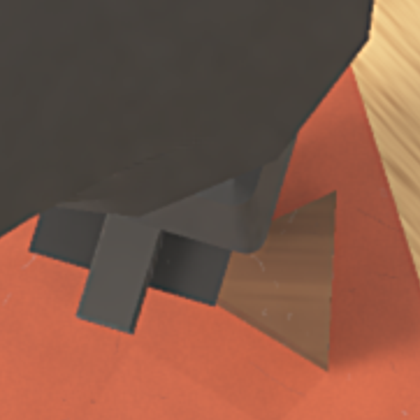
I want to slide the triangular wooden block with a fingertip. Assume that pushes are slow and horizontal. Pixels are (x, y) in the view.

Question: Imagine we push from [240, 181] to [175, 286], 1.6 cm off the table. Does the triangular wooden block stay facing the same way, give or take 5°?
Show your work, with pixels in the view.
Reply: In the view, it goes mostly down.
The center of mass is at [279, 280].
The push's line passes left of the center of mass.
Pushing down, left of the center of mass, turns it counterclockwise.
Answer: No
